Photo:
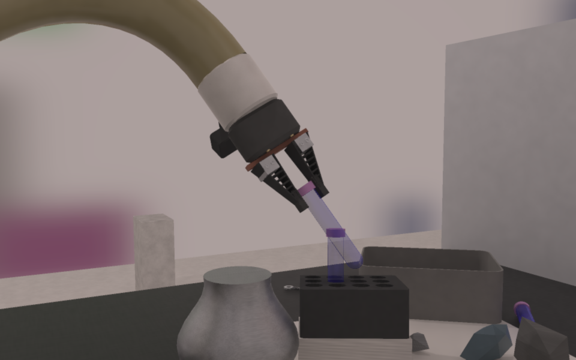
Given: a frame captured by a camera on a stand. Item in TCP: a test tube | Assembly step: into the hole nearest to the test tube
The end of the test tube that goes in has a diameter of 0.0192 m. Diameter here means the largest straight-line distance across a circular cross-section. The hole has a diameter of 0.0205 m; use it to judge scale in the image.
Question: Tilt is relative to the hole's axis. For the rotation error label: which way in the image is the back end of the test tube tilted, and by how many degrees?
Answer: Left, 35°
